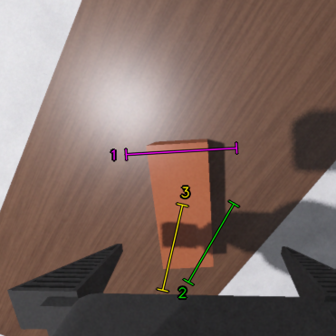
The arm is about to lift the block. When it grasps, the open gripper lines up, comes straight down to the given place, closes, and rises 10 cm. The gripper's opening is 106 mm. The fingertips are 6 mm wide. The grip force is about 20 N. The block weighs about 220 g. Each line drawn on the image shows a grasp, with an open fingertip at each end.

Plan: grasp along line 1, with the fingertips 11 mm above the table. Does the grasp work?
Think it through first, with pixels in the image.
Open fingertips: [126, 154] and [236, 148]
Way in: clear.
The fingers overlap it by 29 mm from their tips.
Width at the pads: 50 mm
Once gripped, the pads press on it head-on.
Weight: about 220 g
Center of mass: [184, 204], 51 mm horizontally from the middle of where it's gripped
The pads can hold that.
Answer: Yes.
